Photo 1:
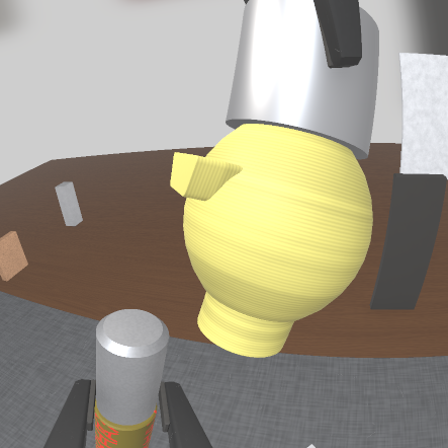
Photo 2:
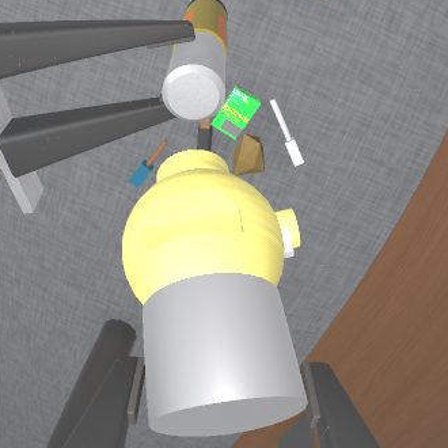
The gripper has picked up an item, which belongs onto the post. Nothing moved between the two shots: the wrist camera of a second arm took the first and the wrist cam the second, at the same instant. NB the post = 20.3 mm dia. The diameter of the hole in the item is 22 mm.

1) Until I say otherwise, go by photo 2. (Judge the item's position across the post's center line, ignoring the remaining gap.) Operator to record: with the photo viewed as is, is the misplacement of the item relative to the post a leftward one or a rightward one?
Rightward

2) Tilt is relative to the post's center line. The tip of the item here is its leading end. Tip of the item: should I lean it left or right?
Right.

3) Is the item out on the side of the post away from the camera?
Yes

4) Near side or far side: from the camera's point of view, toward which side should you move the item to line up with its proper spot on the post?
Near side

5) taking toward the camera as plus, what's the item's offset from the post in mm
-29.2 mm

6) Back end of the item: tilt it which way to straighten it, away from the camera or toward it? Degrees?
Toward the camera, 6°

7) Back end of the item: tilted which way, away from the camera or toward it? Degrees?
Away from the camera, 6°
